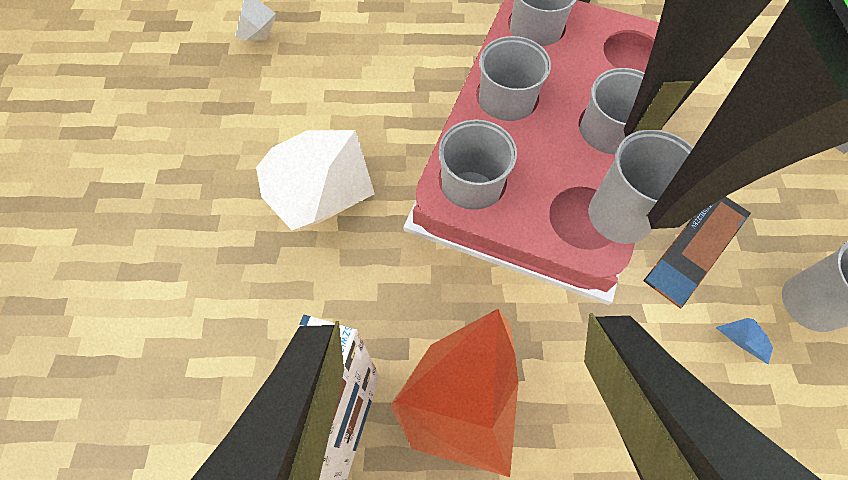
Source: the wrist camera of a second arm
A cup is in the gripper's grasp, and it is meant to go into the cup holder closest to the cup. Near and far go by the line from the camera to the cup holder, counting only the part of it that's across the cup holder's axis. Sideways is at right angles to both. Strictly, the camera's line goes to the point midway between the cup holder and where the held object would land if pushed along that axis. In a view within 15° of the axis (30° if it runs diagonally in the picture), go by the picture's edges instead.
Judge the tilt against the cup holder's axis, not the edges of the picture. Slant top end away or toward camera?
toward
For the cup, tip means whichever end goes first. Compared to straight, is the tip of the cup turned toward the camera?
Yes
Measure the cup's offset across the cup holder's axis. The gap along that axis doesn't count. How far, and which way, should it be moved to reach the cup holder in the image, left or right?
14.0 mm left
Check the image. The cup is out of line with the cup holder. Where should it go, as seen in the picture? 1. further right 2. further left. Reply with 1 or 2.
2
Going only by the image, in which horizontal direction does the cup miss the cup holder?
Rightward
